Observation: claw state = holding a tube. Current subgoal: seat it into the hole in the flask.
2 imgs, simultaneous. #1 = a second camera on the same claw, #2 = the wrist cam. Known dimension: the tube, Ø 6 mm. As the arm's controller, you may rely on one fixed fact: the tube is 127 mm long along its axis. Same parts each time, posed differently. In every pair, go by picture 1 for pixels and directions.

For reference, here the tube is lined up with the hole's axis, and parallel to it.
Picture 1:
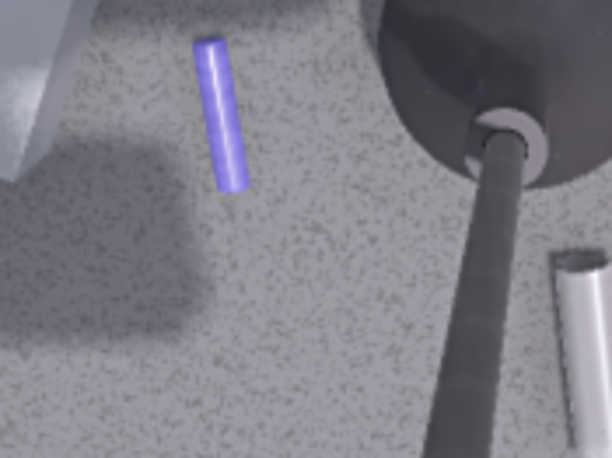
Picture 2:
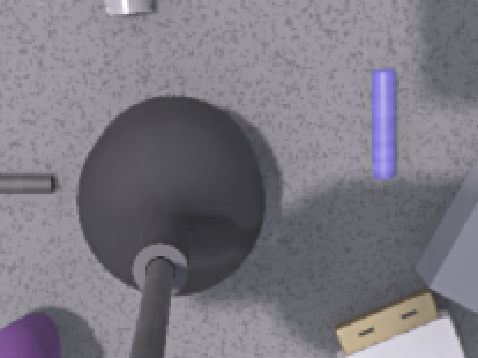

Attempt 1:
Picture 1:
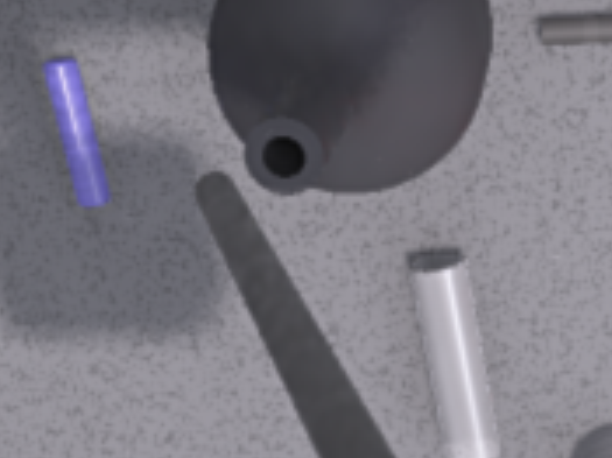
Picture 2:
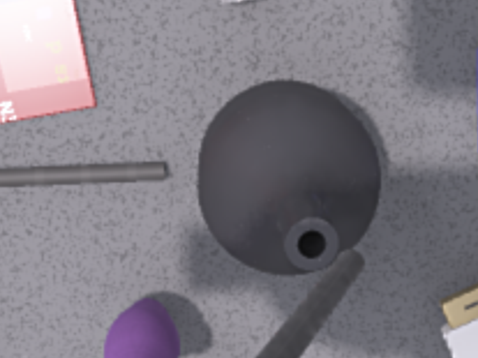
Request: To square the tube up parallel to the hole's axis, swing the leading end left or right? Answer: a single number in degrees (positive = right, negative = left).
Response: 20
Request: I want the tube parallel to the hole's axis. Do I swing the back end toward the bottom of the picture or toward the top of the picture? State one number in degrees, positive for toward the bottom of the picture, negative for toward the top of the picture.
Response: 2
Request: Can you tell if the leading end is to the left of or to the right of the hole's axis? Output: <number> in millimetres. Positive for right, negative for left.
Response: -7
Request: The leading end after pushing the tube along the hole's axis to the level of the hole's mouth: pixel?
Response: (239, 158)

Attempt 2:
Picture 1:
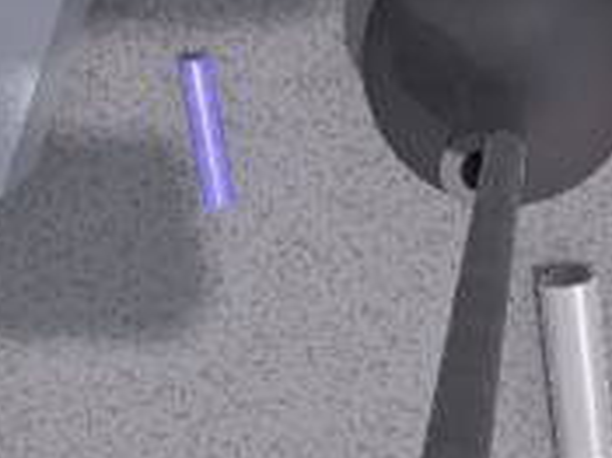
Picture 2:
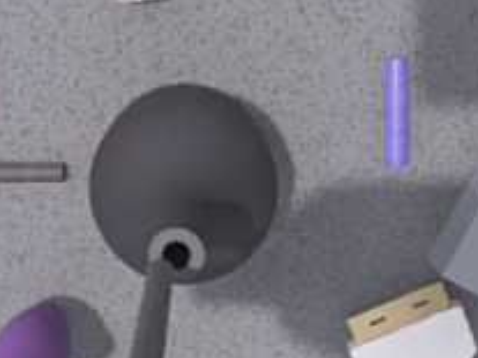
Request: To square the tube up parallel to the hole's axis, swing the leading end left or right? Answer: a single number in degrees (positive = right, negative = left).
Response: 0
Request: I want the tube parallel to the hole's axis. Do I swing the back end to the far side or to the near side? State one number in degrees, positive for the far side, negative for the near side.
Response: 0
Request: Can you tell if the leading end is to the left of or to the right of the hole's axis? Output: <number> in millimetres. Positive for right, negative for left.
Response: 3
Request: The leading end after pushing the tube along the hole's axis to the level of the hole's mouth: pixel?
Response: (505, 149)

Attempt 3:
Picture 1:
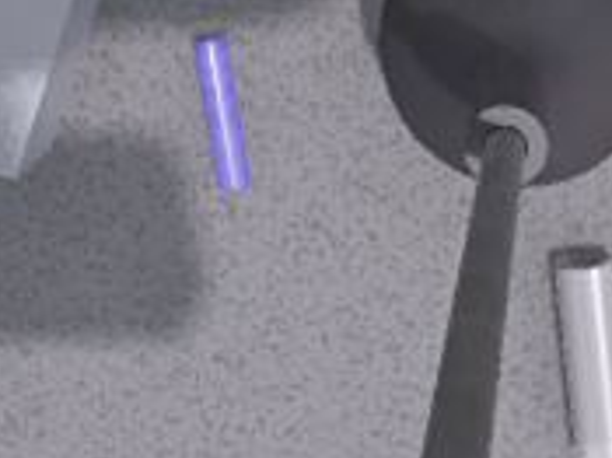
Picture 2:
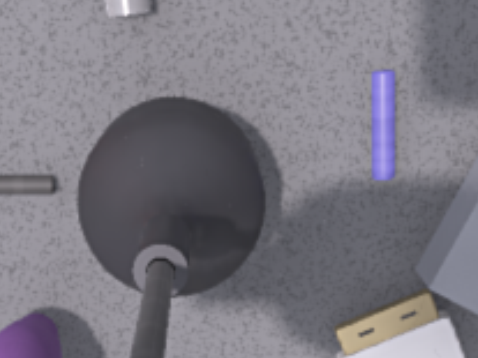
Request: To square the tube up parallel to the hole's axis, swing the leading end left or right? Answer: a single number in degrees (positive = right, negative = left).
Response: 0
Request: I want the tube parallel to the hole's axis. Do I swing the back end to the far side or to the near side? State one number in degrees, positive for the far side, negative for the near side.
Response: 0
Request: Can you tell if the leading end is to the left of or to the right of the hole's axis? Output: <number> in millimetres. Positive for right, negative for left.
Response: 0
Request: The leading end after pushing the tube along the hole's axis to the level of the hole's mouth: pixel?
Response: (505, 146)

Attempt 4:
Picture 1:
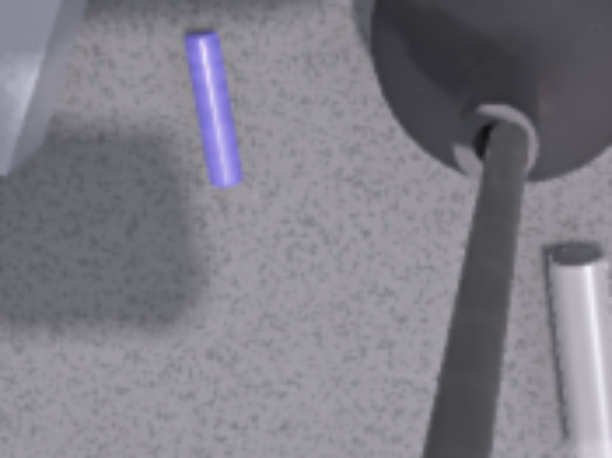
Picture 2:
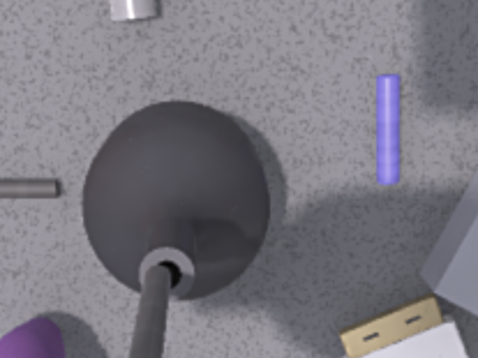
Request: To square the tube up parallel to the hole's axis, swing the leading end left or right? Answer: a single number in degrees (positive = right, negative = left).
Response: 0
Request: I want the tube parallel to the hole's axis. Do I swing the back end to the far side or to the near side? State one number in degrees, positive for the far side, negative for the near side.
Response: 0
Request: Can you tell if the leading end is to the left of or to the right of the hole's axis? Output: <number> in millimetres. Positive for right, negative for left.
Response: 2
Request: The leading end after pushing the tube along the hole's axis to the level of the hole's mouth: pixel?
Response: (509, 141)
